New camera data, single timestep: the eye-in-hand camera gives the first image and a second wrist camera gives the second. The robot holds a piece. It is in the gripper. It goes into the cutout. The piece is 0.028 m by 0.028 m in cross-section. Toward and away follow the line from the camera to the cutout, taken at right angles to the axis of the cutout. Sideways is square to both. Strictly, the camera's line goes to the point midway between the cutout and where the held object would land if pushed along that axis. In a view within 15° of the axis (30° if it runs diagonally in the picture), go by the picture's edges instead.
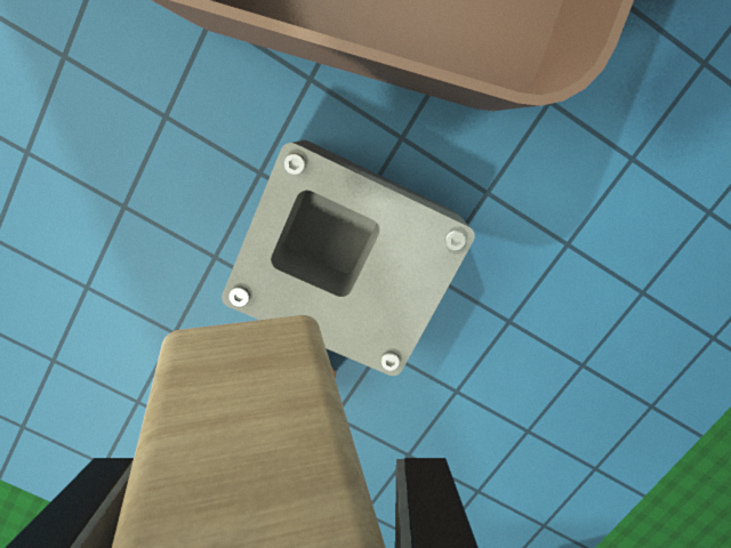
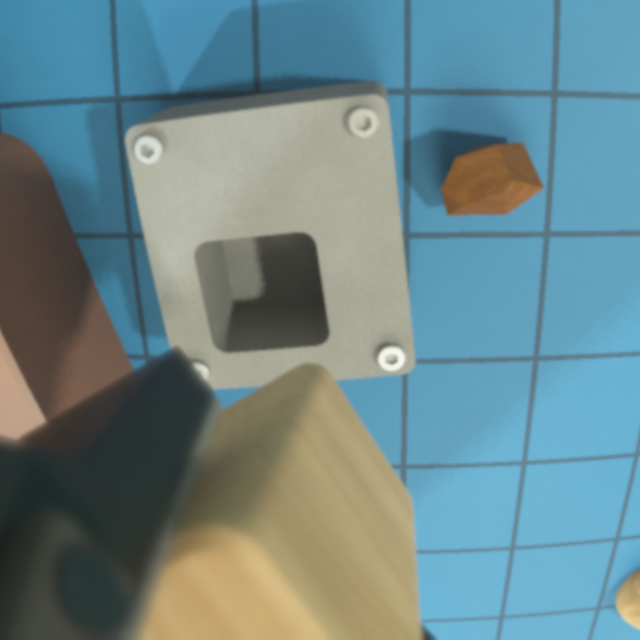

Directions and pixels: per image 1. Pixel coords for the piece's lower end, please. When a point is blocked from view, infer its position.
[249, 380]
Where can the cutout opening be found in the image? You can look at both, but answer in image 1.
[324, 245]
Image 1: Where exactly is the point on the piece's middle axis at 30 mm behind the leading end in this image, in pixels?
[254, 513]
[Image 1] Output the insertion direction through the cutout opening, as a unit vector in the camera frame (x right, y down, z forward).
[0.00, -0.29, 0.96]
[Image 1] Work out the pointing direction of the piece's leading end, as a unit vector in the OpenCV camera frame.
[-0.26, -0.41, 0.87]
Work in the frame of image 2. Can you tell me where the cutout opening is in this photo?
[262, 295]
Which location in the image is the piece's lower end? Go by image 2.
[290, 478]
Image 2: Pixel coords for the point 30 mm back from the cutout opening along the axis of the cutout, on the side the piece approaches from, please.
[238, 357]
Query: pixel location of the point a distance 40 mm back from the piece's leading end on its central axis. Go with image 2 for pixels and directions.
[231, 625]
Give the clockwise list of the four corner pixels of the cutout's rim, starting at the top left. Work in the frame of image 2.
[191, 243], [314, 230], [331, 344], [215, 354]
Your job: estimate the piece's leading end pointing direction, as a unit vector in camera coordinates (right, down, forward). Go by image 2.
[0.02, 0.01, 1.00]
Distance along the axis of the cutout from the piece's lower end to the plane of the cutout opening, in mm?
64.3 mm
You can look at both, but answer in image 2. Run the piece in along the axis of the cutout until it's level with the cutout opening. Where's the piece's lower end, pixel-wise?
[321, 301]
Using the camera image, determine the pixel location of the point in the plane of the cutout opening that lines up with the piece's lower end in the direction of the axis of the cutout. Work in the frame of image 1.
[300, 277]
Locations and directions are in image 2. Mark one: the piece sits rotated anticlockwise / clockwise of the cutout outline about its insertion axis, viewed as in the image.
anticlockwise
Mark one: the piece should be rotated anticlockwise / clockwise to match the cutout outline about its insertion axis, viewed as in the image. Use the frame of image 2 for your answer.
clockwise
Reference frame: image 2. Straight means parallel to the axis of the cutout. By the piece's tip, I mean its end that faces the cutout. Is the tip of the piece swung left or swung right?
It's swung right.
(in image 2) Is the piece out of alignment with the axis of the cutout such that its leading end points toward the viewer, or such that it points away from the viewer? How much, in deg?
Away, 16°
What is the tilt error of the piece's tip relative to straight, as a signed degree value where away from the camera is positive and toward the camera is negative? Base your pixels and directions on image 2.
+16°
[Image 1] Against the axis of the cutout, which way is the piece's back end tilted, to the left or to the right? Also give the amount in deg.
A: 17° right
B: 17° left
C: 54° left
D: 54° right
A
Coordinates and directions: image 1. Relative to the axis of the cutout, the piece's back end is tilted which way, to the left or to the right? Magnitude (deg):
Right, 17°
